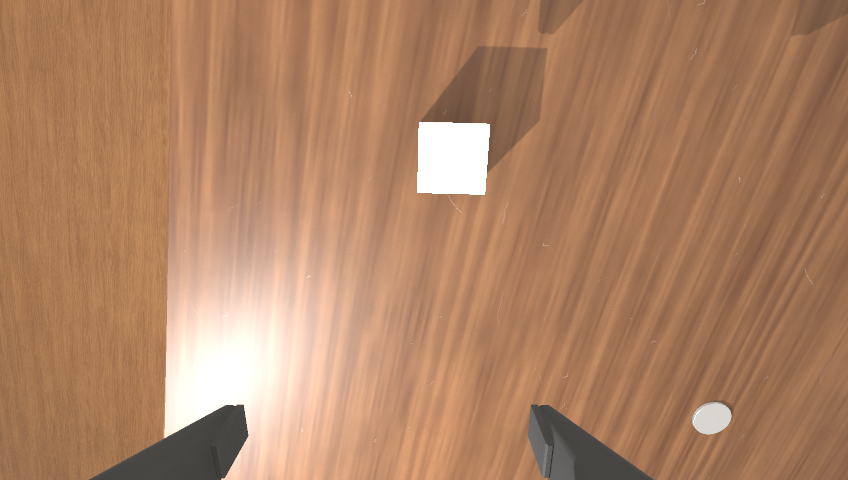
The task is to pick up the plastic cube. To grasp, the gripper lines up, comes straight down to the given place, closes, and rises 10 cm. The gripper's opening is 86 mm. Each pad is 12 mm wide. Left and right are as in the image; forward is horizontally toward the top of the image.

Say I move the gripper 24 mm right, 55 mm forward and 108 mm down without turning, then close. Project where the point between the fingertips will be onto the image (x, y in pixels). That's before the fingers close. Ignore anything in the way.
(447, 185)

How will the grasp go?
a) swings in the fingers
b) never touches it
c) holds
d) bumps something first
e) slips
c
